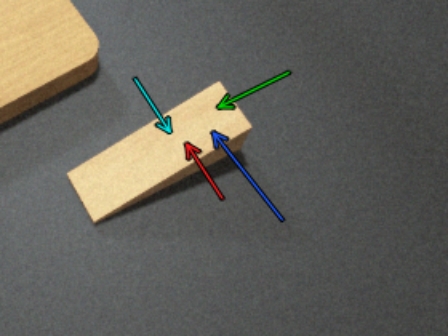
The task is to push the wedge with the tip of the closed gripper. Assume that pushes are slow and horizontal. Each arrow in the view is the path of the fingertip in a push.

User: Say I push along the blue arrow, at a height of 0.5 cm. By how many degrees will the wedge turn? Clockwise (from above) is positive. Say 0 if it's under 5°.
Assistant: -27
